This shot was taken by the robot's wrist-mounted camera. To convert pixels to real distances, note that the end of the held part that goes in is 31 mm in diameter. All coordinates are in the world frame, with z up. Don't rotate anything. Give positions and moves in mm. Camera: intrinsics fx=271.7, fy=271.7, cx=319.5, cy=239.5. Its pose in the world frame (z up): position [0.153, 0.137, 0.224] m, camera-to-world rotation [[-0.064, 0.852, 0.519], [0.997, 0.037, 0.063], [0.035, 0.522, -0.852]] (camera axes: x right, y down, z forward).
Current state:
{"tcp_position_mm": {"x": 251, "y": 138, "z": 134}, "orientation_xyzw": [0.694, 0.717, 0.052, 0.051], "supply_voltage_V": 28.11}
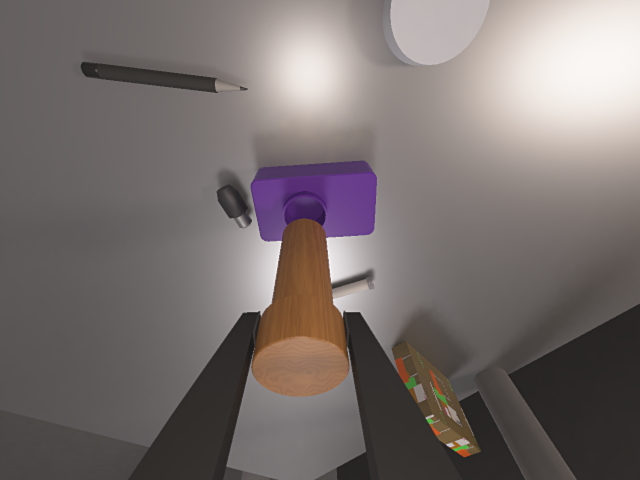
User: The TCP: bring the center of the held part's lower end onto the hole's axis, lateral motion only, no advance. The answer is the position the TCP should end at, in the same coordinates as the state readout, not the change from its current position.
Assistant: {"x": 244, "y": 138, "z": 134}
